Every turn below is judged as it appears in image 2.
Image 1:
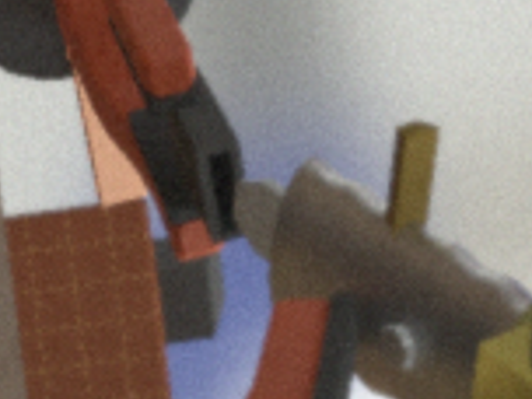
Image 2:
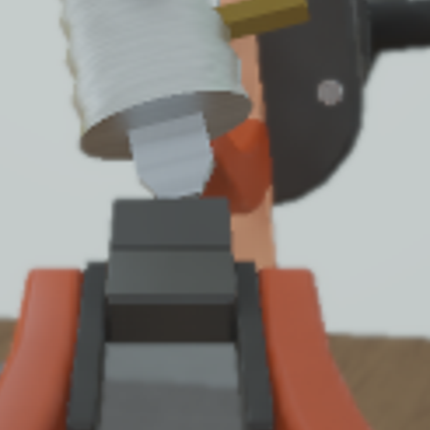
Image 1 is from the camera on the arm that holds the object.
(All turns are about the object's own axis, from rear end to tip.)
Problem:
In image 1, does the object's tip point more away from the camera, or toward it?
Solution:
Away
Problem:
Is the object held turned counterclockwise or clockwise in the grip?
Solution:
Counterclockwise
